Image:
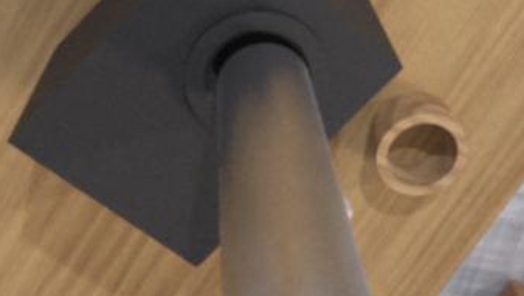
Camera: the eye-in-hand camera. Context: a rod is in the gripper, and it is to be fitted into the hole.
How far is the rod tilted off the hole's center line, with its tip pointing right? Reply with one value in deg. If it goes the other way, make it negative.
-1
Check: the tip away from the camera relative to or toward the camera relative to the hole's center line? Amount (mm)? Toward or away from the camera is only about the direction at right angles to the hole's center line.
toward, 0.5 mm
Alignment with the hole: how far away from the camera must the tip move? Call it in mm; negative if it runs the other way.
0.5
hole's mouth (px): (257, 78)
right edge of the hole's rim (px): (305, 73)
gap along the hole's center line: 2.8 mm
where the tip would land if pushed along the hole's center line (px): (262, 75)
